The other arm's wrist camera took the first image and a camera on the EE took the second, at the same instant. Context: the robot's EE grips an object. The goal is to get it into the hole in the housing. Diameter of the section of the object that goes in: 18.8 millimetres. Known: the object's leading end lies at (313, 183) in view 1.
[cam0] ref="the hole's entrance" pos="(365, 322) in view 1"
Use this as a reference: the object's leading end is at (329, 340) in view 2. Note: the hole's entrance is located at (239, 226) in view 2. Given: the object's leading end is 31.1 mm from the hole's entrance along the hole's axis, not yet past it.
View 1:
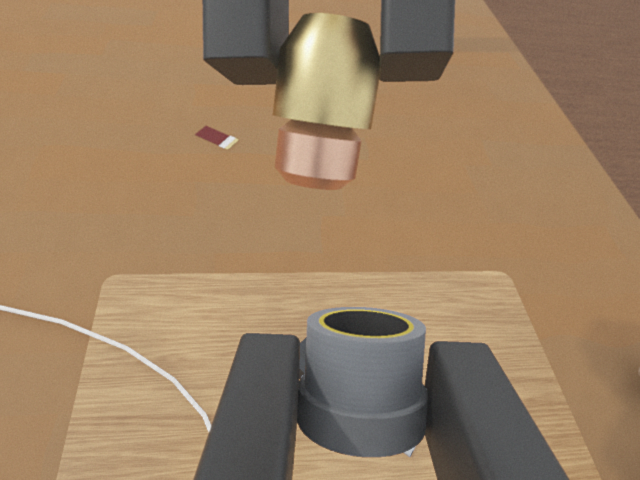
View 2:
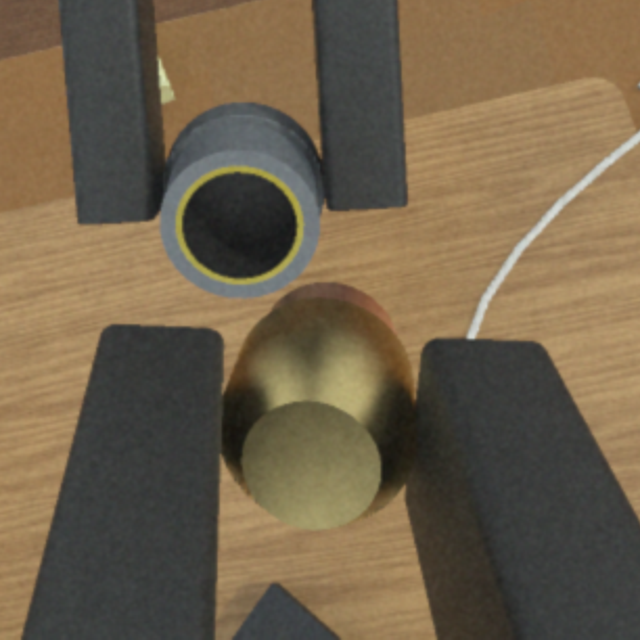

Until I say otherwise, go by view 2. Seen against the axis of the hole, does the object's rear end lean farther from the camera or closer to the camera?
Closer
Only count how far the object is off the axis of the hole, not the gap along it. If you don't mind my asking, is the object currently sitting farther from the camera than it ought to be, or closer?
farther
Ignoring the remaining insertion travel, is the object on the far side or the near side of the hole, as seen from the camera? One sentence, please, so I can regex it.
It is on the far side.
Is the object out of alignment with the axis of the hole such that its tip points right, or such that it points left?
Right
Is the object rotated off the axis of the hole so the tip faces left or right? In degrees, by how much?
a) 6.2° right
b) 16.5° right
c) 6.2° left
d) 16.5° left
a
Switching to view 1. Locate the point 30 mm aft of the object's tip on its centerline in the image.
(332, 45)
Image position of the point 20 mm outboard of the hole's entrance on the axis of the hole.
(370, 235)
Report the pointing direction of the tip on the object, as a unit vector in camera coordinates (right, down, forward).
[-0.14, 0.95, 0.26]
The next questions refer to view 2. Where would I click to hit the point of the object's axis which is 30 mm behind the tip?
(314, 443)
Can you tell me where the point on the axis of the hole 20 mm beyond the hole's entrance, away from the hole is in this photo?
(234, 279)
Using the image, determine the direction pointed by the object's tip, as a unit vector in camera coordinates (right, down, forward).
[0.18, -0.17, 0.97]
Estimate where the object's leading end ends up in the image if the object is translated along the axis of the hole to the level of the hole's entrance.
(320, 247)
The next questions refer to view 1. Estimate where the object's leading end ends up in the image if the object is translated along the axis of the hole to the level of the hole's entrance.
(308, 314)
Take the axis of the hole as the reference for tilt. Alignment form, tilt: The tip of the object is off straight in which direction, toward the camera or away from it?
The tip is off straight by 8.2° away from the camera.
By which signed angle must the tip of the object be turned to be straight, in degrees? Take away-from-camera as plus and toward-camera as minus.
-8.2°
